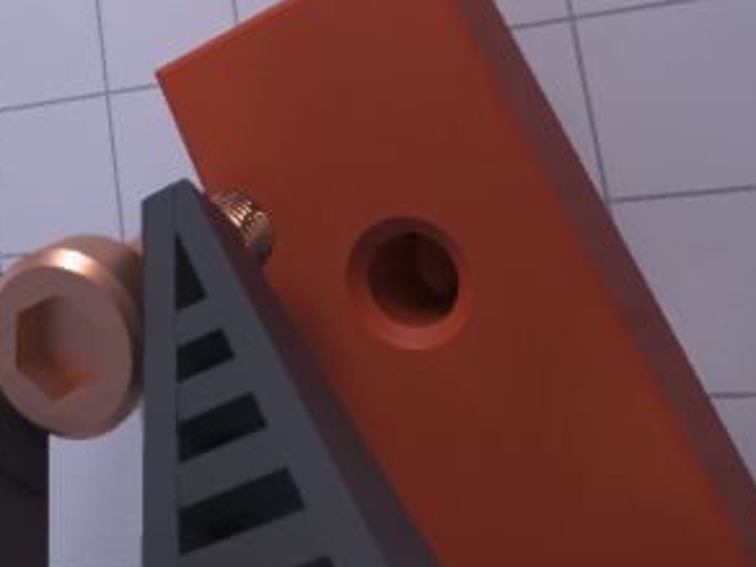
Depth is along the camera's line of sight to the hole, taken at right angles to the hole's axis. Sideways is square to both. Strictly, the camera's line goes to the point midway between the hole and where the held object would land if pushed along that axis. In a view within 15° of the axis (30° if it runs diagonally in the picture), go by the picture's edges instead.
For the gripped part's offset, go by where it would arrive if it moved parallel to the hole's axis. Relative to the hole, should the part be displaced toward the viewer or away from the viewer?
Toward the viewer
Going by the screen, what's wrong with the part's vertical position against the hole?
It's high
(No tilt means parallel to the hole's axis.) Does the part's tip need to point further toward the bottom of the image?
Yes
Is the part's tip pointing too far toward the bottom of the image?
No
